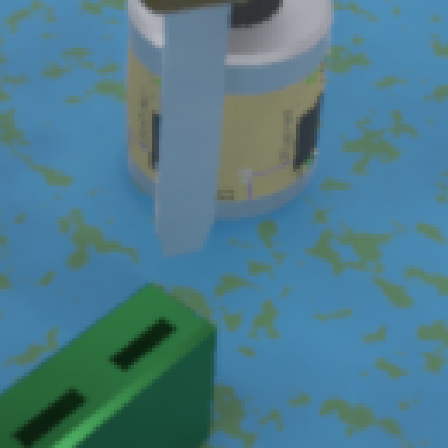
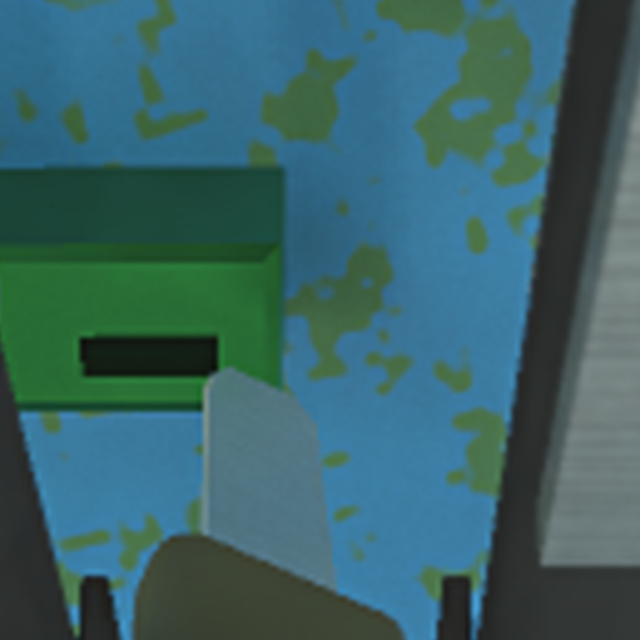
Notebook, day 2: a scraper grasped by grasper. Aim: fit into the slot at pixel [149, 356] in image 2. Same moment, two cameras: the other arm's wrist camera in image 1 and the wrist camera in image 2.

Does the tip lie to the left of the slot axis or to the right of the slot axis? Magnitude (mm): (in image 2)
13.1 mm right
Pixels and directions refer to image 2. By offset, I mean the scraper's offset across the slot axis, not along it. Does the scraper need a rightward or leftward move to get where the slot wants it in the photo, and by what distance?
Leftward, 13.1 mm
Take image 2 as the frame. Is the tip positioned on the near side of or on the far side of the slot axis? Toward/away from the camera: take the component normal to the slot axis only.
Near side
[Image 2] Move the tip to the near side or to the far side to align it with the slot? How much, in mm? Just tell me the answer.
4.3 mm to the far side
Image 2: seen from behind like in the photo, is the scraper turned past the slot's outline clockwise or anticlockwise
clockwise
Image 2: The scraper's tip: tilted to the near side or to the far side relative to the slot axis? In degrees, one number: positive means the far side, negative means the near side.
1.4
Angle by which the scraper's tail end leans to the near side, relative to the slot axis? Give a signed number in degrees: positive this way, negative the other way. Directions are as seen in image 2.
1.4
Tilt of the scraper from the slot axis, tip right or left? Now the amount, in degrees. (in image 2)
2.2° left
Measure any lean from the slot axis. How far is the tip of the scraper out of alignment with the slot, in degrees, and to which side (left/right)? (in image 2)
2.2 degrees, left
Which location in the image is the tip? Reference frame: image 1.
(182, 253)
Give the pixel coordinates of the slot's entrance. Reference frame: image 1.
(143, 344)
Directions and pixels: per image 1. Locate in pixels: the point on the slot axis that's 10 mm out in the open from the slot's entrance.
(144, 312)
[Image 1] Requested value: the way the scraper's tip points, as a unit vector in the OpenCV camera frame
[-0.10, 0.82, 0.57]
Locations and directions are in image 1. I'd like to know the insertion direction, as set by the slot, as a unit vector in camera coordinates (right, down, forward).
[-0.09, 0.79, 0.61]
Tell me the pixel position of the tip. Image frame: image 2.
(259, 384)
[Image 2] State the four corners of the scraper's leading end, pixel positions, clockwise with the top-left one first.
(228, 366), (293, 396), (291, 401), (225, 371)
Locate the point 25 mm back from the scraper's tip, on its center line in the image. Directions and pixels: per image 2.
(263, 459)
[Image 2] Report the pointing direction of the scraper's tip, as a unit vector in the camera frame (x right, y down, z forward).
[-0.03, -0.43, 0.90]
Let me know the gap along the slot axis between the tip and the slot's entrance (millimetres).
16.3
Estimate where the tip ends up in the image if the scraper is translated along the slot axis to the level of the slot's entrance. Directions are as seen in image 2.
(263, 339)
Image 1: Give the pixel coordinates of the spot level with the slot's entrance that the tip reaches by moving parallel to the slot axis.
(180, 305)
